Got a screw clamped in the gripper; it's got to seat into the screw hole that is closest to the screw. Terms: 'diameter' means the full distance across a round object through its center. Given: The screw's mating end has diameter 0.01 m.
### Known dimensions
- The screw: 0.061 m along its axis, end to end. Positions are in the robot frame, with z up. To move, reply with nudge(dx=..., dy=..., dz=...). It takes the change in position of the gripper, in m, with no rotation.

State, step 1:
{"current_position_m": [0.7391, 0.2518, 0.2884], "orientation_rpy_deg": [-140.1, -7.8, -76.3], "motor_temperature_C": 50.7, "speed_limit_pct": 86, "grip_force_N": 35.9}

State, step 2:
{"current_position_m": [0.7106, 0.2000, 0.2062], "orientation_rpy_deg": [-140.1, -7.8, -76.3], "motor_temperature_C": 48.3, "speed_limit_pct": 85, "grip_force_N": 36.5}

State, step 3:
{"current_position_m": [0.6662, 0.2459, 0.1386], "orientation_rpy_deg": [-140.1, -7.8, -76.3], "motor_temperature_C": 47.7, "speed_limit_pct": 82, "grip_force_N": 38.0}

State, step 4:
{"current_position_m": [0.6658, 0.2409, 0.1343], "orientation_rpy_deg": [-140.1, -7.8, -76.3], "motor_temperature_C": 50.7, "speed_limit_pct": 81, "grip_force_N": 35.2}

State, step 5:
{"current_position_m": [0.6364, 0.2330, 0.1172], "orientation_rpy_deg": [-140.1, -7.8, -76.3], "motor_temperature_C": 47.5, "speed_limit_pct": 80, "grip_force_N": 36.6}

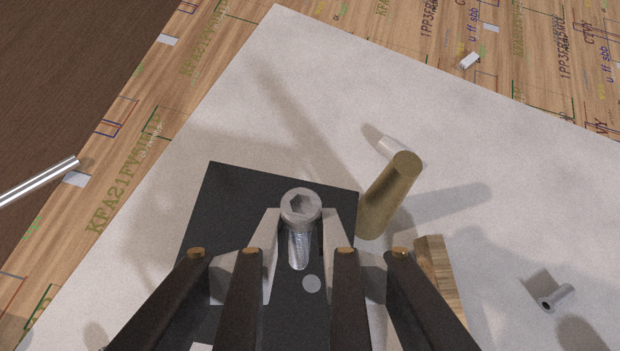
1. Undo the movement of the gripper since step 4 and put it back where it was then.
nudge(dx=0.0294, dy=0.0079, dz=0.0171)
